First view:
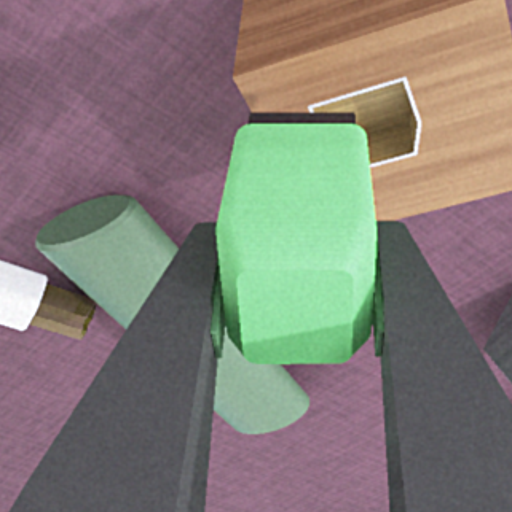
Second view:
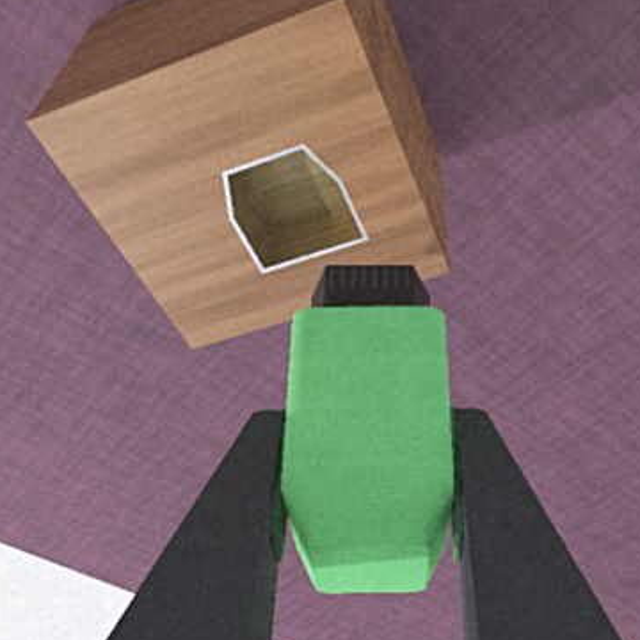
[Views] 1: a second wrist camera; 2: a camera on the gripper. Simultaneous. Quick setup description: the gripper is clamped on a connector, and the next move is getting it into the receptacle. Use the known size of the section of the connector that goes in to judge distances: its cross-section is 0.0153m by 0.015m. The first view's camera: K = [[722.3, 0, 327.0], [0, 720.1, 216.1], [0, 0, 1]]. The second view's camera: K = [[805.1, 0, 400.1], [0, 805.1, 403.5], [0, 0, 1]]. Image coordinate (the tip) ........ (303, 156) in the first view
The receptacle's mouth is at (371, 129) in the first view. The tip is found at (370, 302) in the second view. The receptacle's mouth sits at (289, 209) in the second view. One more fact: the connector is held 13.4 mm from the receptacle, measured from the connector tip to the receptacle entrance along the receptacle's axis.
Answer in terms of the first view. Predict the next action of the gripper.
Tilt the connector's rear end 11.8 degrees farther from the camera, pivoting on its tip. Twist it 20.0 degrees counterclockwise, as seen from its rear end. Move the connector 11 mm right and 6 mm farther from the camera. Then guide it straight in.
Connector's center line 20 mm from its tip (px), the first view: (300, 232)
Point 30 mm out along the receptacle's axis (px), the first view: (382, 262)
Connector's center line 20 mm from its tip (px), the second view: (370, 434)
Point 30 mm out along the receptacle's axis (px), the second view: (266, 357)
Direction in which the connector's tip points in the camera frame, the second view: [-0.02, -0.84, 0.54]
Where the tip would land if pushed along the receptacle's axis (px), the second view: (372, 243)
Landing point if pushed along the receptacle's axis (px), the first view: (304, 102)
